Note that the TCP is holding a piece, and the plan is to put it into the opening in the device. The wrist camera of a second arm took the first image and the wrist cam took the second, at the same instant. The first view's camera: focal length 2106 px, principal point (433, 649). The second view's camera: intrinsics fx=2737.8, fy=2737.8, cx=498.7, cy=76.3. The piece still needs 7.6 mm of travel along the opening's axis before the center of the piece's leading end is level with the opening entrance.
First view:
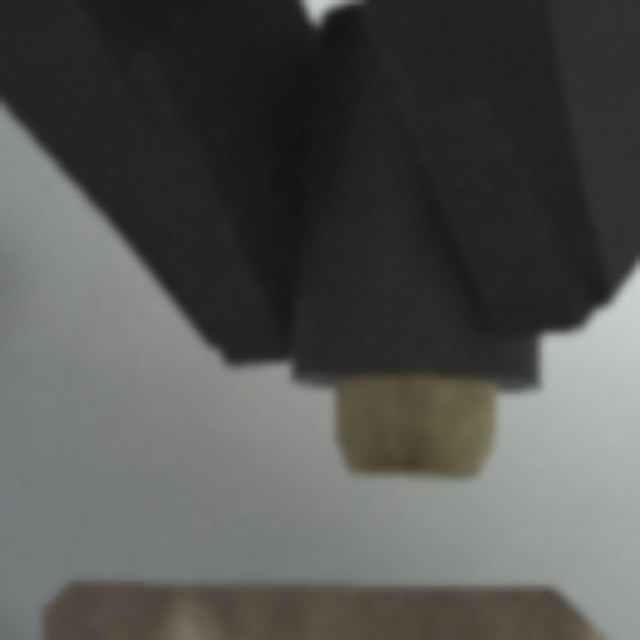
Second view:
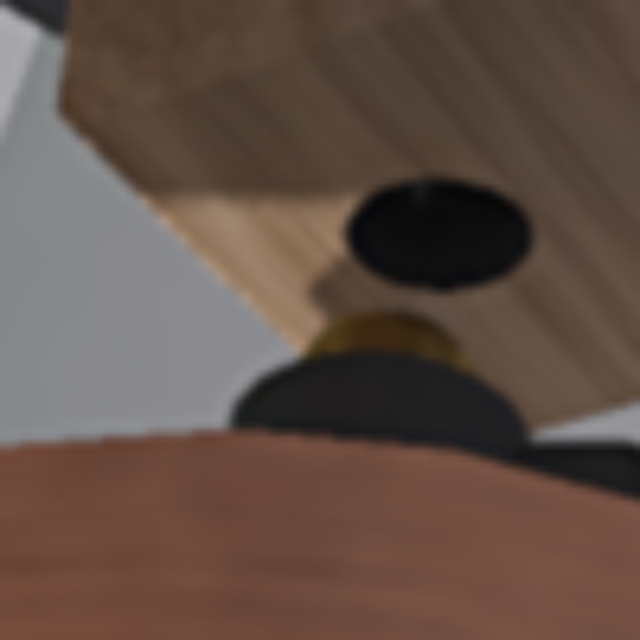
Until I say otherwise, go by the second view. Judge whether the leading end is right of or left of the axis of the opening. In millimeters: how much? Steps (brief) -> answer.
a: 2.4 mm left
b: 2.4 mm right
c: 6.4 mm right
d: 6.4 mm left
Leading end at (388, 356), opening at (438, 236)
Gap along the axis ≈ 7.6 mm
Pushed straight in, it lands at (393, 237)
Its miss has a component of 45.8 px left
Scale that way ≈ 18.97 px/mm
Offset = 45.8 / 18.97 = 2.4 mm
Answer: a
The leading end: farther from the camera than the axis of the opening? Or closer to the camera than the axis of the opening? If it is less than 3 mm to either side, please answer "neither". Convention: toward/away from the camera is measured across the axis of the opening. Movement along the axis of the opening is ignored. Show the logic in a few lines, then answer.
The second view: leading end at (388, 356), opening at (438, 236)
The first view: leading end at (414, 476), opening at (378, 601)
Let g be the gap along the axis, d the offset away from the second view's camera, and s the offset to the right in the second view
s ≈ -2.4 mm
In the second view it looks 6.2 mm out along the axis: 0.8 g + 0.61 d + 0.01 s = 6.2
In the first view it looks 7.6 mm out along the axis: 1.0 g - 0.04 d - 0.03 s = 7.6
Solving: g = 7.5 mm, d = 0.3 mm
Answer: neither
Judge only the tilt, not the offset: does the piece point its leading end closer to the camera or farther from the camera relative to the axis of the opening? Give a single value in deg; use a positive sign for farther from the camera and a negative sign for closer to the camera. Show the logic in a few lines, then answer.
Leading end at (388, 356)
10 mm back along its center line: (372, 520)
If it were straight, that would be at (381, 526)
The difference has a component of 5.5 px closer to the camera
At about 10.85 px/mm, that's 5.5 / 10.85 = 0.5 mm
Its back end leans asin(0.5 / 10) = 3° that way, so its leading end points farther from the camera
Answer: 3
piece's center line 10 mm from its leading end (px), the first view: (418, 310)
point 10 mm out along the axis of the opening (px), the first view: (381, 438)
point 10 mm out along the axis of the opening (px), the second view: (434, 394)
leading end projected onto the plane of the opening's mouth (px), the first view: (411, 600)
